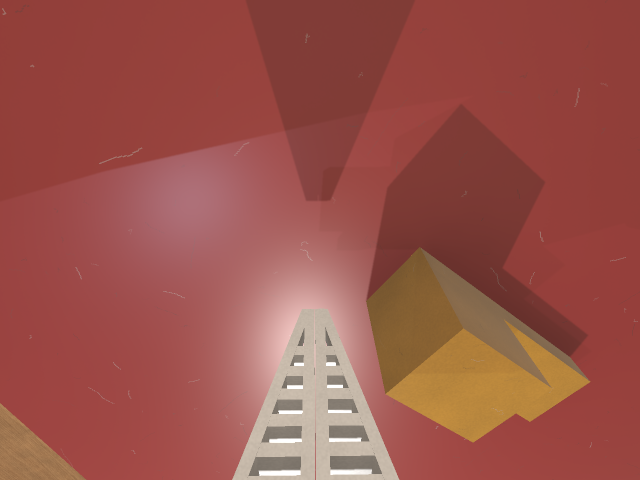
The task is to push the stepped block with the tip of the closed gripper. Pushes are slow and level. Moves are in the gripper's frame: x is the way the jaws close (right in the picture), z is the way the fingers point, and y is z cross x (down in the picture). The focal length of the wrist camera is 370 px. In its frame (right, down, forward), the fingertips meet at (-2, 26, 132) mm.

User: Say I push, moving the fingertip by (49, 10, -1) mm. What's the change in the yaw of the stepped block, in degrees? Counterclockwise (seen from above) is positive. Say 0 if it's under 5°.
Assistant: -9

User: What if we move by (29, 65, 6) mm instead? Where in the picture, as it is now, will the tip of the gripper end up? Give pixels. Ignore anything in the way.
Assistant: (375, 399)

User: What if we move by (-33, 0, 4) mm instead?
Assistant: (223, 305)
